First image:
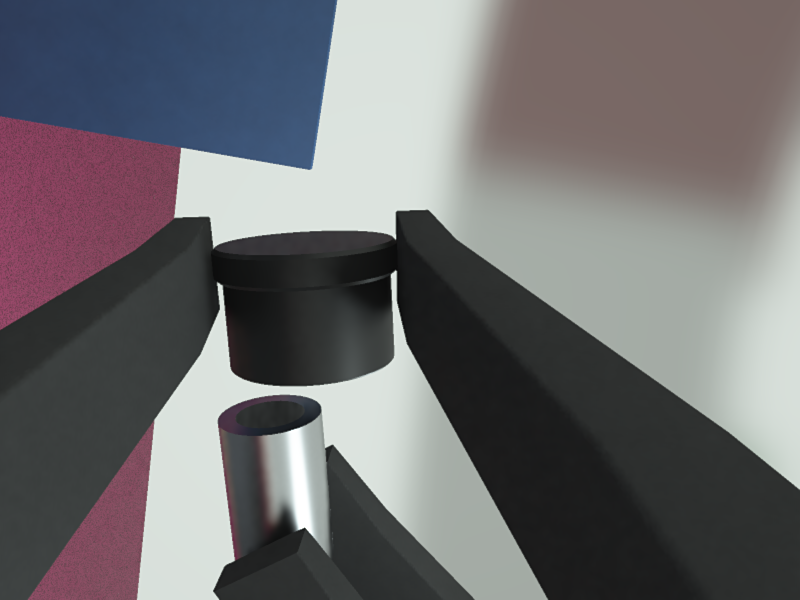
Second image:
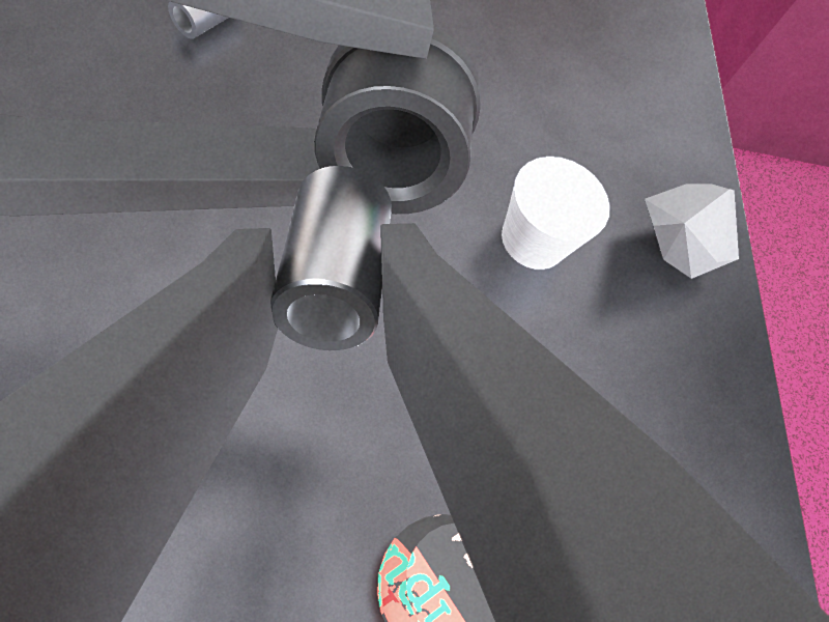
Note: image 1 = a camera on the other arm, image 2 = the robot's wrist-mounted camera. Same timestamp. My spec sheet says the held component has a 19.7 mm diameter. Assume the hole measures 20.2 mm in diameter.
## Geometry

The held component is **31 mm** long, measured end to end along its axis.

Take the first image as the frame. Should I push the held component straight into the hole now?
Not yet. Shift the held component 9.2 mm right and 6.9 mm to the far side. Then slide it straight in.
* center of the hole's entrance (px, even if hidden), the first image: (313, 359)
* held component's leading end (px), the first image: (270, 413)
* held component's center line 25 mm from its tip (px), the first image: (282, 529)
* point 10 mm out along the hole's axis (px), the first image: (316, 406)
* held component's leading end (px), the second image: (344, 203)
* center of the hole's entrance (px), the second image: (391, 156)
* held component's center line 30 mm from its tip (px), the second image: (324, 312)
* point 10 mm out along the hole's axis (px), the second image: (386, 187)
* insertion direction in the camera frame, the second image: [0.08, -0.76, 0.65]
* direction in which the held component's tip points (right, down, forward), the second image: [0.05, -0.75, 0.65]
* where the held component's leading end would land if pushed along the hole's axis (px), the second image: (349, 179)
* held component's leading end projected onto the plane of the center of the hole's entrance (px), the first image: (266, 374)
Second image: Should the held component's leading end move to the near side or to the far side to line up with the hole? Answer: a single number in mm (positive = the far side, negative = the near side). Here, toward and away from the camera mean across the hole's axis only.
-8.5
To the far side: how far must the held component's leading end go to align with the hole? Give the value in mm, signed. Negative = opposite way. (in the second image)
-8.5
